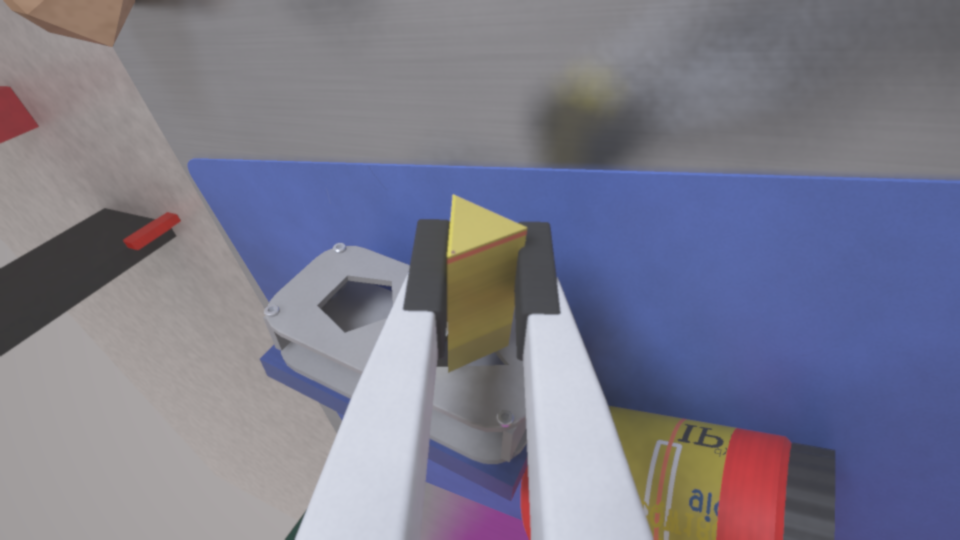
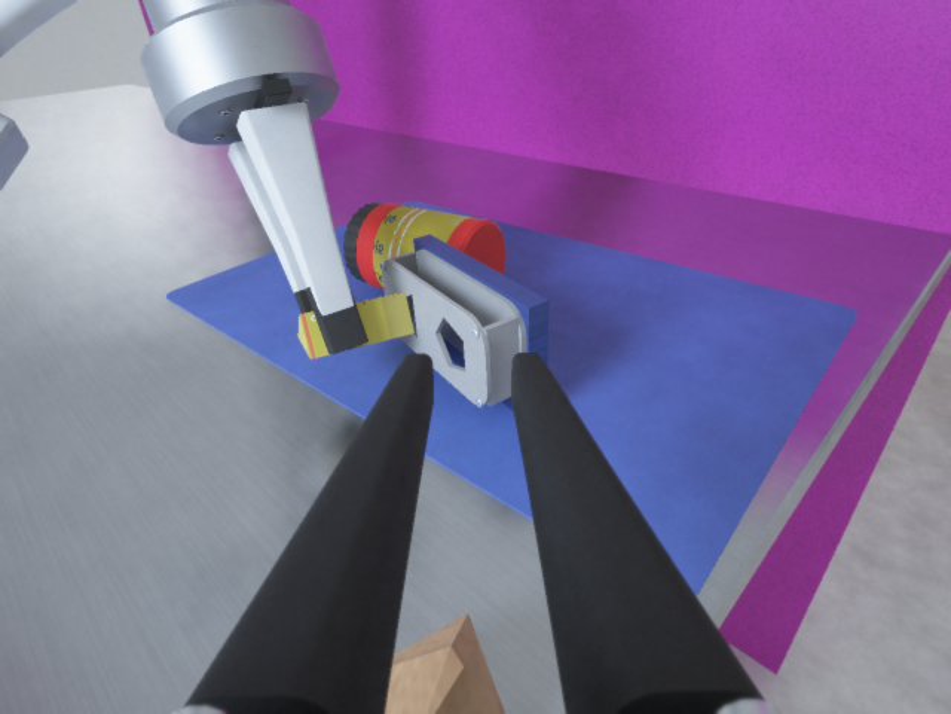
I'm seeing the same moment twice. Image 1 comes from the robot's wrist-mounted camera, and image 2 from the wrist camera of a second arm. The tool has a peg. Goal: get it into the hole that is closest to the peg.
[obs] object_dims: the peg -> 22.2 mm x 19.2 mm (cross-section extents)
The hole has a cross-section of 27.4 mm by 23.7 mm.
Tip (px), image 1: (469, 344)
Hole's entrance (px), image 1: (465, 346)
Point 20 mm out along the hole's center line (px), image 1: (465, 305)
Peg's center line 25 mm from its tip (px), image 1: (472, 298)
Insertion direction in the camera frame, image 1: [-0.01, 0.72, 0.69]
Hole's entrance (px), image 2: (407, 311)
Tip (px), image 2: (405, 312)
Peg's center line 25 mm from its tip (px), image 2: (360, 323)
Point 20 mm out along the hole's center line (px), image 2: (373, 323)
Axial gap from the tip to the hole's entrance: 1.0 mm
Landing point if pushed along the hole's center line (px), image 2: (407, 312)
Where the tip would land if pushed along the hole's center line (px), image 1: (469, 346)
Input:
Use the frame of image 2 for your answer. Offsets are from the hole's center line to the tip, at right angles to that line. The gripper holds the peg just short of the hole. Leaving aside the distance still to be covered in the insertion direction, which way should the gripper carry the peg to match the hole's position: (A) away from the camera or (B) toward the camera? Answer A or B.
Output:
B
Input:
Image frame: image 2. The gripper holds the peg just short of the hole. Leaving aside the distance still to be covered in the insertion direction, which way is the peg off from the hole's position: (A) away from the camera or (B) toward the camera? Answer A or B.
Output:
A
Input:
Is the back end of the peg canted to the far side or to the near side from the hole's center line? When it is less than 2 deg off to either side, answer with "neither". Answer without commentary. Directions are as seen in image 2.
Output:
neither
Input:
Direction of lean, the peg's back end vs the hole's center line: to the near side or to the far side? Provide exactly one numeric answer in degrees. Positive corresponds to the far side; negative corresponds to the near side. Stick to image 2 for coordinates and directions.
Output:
1
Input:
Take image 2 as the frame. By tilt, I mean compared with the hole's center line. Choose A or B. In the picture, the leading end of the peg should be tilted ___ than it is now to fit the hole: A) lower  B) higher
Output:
B
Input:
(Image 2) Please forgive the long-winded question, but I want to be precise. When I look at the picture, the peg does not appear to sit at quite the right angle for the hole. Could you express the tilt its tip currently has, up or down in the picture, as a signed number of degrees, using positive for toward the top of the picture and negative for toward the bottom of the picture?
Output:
-6°
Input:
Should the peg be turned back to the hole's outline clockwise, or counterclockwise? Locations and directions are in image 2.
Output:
clockwise
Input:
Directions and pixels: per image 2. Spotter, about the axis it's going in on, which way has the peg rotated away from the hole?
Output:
Counterclockwise
